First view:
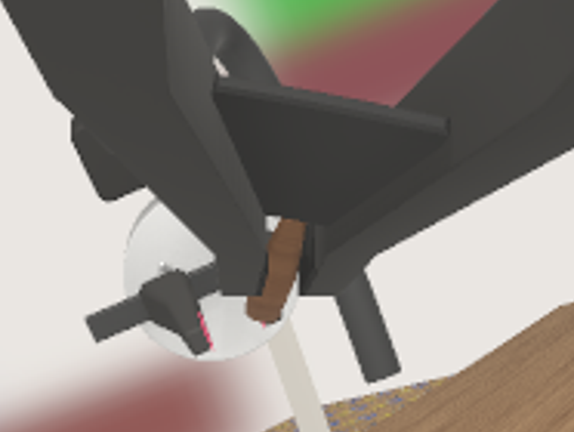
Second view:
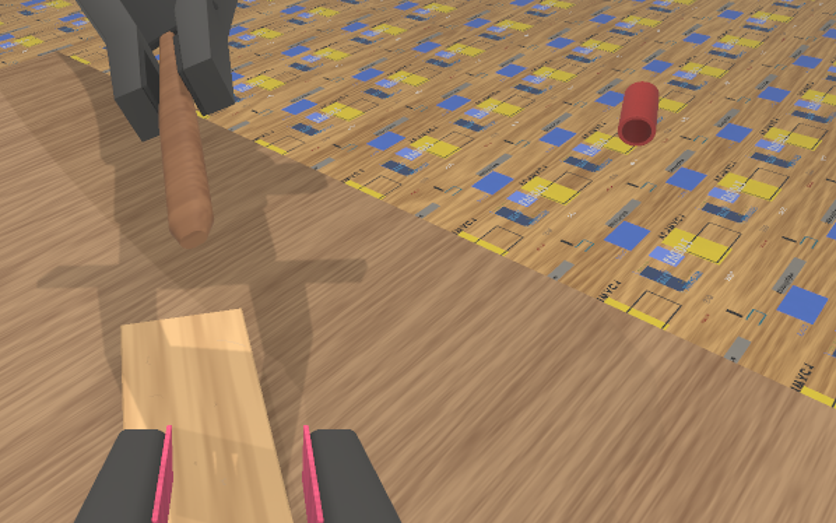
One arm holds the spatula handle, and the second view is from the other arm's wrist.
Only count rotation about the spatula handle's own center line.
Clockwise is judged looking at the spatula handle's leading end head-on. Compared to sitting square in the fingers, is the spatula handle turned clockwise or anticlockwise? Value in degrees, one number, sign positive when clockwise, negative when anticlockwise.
-10
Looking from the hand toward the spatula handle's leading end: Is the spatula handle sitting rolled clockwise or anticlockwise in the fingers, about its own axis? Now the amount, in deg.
Clockwise, 10°
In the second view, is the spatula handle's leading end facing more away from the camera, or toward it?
Toward
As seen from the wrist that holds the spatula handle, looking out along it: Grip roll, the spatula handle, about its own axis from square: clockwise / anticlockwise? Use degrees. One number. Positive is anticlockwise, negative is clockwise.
-10
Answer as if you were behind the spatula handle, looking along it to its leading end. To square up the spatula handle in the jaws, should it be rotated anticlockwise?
Yes
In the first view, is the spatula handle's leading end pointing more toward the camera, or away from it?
Away
